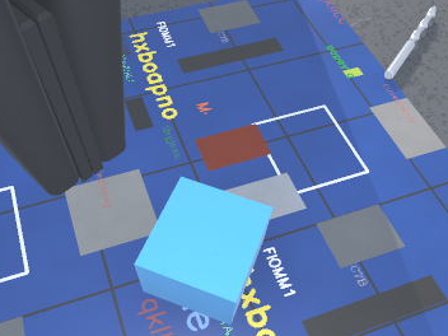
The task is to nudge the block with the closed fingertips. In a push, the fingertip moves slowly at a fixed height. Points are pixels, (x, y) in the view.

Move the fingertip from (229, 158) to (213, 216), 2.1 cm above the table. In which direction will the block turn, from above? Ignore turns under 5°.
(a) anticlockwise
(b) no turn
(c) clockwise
b
